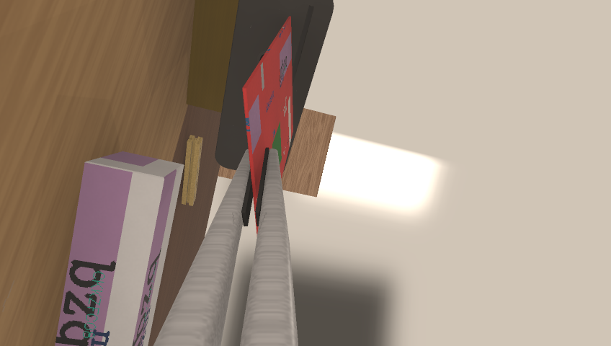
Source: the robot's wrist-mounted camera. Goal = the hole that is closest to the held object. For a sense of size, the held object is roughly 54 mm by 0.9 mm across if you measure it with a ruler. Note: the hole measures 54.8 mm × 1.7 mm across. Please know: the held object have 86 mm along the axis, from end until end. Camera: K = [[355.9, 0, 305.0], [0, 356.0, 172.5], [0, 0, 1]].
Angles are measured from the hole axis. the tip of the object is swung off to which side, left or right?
right
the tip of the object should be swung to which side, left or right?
left
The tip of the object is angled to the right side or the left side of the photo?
It is angled to the right side.
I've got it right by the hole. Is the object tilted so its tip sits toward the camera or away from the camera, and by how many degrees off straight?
Tip away from the camera, 3.3°
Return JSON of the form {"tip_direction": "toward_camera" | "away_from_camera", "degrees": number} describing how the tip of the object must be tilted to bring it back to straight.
{"tip_direction": "toward_camera", "degrees": 3.3}
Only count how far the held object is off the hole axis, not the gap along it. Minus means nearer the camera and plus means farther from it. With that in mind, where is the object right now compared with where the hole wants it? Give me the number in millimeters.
+4 mm
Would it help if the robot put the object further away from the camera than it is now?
No
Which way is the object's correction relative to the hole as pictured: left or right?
Right
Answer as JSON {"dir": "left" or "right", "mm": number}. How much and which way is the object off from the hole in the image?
{"dir": "left", "mm": 1}
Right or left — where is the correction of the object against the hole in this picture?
Right
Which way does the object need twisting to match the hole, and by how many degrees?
Clockwise, 15.7°
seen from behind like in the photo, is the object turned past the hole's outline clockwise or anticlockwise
anticlockwise
